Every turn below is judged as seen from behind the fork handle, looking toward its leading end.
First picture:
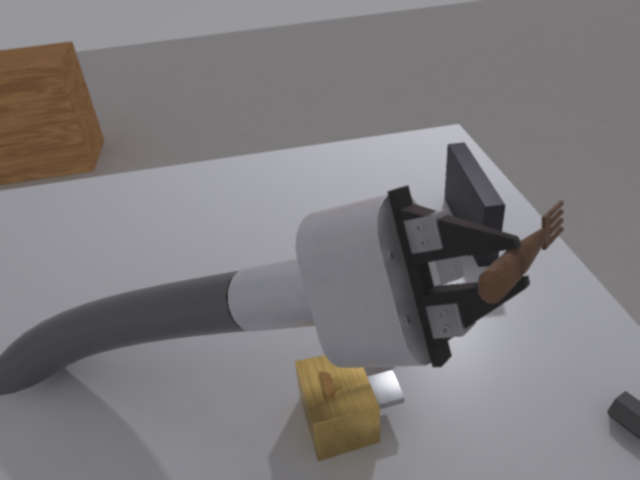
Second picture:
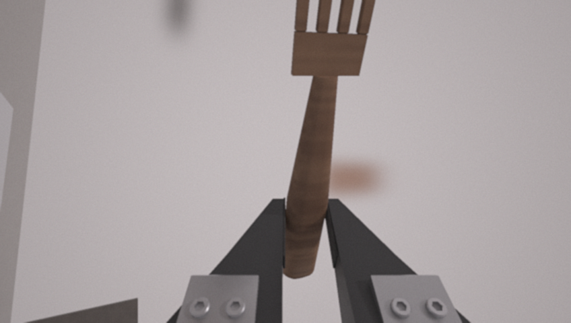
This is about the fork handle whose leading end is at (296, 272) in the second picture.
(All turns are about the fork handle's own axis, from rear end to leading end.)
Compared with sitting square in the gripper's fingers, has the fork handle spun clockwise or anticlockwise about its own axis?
anticlockwise
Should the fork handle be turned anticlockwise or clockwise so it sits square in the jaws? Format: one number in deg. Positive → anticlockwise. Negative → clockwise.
-14
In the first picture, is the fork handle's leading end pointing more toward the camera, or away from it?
toward
